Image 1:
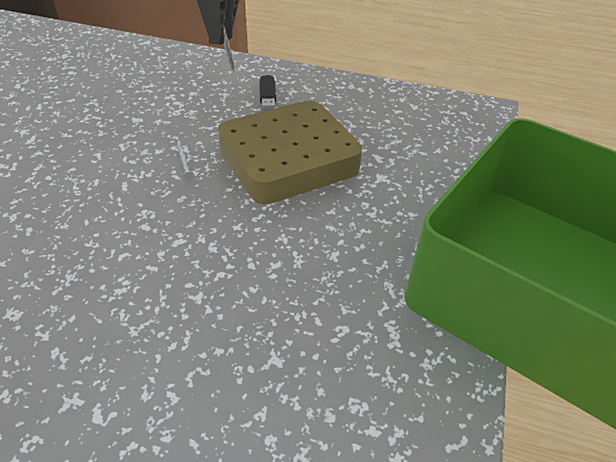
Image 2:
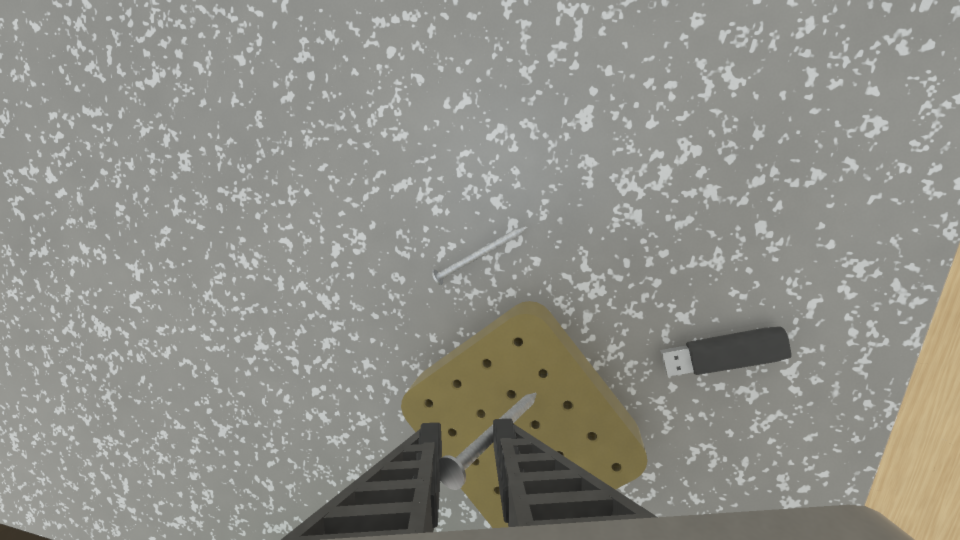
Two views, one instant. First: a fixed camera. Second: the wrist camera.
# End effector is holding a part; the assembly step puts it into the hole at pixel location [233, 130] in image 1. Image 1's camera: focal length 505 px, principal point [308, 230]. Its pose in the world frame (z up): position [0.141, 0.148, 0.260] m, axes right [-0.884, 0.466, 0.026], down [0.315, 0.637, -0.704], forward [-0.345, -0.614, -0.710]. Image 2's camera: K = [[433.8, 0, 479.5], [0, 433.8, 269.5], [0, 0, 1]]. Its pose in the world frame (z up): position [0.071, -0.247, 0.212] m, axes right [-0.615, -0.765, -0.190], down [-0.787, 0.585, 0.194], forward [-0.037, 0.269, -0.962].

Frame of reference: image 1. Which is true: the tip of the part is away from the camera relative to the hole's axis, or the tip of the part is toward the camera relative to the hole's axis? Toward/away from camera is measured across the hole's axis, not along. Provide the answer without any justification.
away
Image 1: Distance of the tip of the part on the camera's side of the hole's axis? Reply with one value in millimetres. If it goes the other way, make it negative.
-10.3
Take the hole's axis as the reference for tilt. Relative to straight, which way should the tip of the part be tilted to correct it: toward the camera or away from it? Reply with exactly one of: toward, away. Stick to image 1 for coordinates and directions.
toward
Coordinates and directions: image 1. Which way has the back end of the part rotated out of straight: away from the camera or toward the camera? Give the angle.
Toward the camera, 18.9°
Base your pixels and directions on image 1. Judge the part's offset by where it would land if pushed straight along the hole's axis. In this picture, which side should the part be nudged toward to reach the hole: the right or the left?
It should be nudged toward the left.
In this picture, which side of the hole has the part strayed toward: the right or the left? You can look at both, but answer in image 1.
It has strayed toward the right.
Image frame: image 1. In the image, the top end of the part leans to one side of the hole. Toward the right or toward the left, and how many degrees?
Toward the left, 8.0°
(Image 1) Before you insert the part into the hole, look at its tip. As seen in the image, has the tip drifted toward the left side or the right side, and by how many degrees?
The right side, 8.0 degrees
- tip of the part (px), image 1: [234, 71]
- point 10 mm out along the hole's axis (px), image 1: [232, 120]
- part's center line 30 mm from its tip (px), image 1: [225, 41]
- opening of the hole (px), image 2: [518, 342]
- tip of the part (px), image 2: [535, 393]
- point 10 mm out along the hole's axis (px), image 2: [515, 350]
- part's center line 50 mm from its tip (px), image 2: [455, 468]
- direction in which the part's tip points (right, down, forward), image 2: [0.52, -0.14, 0.84]
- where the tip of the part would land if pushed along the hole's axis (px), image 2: [542, 345]
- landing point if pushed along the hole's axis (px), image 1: [238, 123]
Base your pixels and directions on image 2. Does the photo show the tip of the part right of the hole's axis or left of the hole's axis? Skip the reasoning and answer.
right
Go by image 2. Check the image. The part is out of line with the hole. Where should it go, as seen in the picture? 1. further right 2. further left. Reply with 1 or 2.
2
